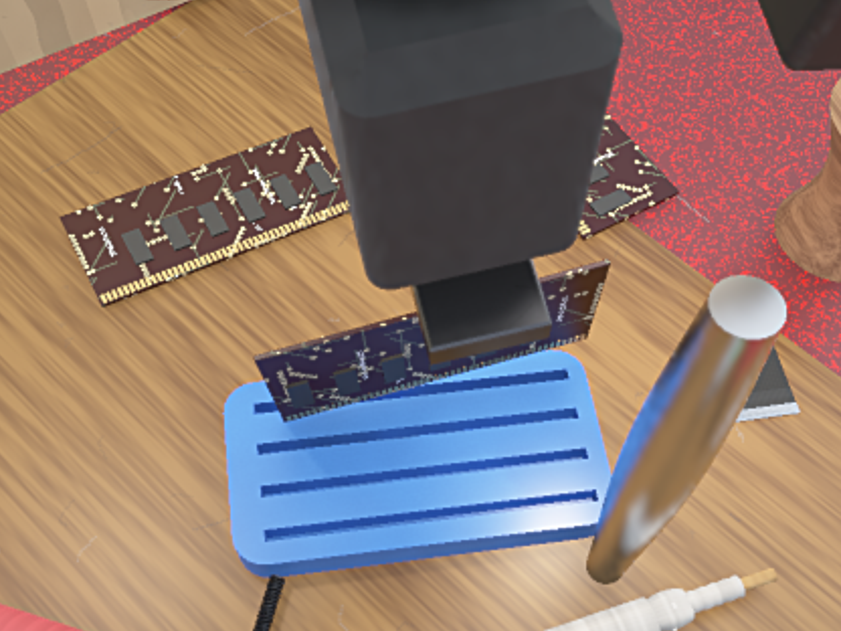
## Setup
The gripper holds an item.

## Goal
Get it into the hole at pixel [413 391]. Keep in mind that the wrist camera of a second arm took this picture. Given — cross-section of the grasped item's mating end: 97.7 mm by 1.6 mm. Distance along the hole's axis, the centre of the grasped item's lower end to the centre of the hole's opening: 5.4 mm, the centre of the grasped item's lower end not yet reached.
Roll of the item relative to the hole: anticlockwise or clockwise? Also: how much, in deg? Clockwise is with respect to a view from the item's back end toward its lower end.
8° anticlockwise
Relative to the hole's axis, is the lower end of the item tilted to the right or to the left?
right
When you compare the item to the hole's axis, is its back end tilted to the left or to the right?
left
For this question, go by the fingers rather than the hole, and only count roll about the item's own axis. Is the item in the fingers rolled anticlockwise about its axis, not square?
yes
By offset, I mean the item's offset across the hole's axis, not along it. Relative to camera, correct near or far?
Near
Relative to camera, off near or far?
Far
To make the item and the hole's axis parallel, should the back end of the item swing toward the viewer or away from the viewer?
away
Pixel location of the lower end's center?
(436, 378)
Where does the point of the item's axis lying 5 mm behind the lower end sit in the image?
(435, 371)
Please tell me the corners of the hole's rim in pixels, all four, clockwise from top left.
(254, 403), (565, 369), (567, 379), (255, 414)
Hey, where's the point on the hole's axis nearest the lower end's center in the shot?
(413, 381)
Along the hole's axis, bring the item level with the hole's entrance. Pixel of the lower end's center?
(435, 388)
